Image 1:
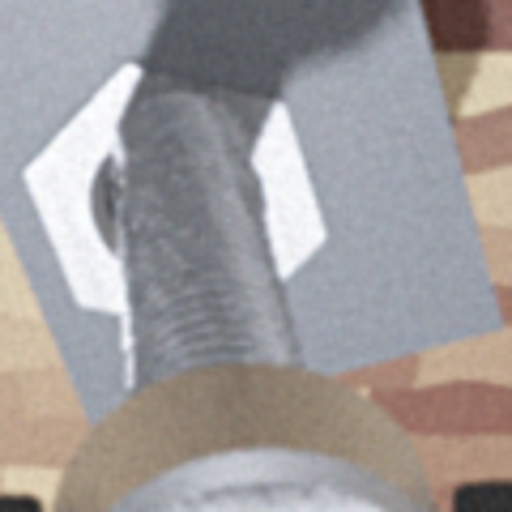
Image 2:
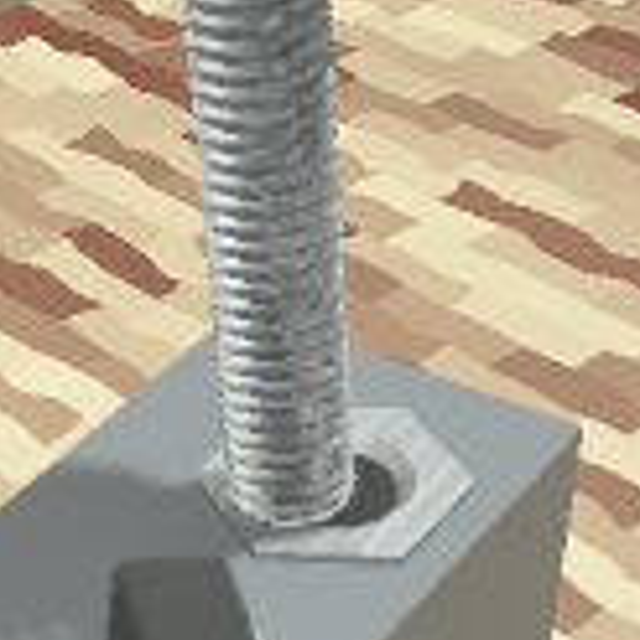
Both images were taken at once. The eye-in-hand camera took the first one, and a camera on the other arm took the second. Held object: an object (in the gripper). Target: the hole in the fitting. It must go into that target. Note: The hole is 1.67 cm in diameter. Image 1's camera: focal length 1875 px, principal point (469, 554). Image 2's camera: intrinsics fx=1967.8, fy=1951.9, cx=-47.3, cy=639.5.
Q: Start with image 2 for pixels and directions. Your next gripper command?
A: Swing the object's tail end 4° right and 2° closer to the camera, pivoting on its tip. Move the object 5.0 mm right and 4.1 mm farther from the camera. Then guide it straight in.
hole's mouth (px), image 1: (178, 205)
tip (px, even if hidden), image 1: (179, 156)
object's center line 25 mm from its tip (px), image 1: (195, 248)
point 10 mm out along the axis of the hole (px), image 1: (177, 244)
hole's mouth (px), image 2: (332, 477)
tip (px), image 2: (291, 492)
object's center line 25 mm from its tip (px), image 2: (279, 322)
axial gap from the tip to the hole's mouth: 0.8 mm
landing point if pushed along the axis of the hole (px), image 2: (291, 496)
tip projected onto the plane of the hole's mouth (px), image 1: (179, 153)
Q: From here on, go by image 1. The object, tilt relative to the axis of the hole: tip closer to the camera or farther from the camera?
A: farther
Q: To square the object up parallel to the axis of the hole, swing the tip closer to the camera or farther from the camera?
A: closer
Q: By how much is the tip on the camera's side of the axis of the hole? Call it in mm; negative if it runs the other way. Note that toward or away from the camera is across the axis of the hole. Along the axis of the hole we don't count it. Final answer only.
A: 6.5
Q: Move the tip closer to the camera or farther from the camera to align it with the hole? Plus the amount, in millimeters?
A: 6.5 mm farther
